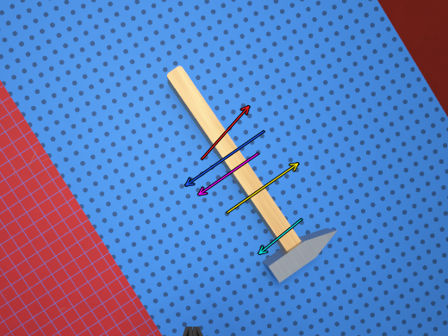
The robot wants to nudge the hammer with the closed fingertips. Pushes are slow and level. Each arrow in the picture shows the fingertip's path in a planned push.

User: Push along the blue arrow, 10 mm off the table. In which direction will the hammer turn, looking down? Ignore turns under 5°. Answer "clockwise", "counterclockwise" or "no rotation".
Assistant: counterclockwise
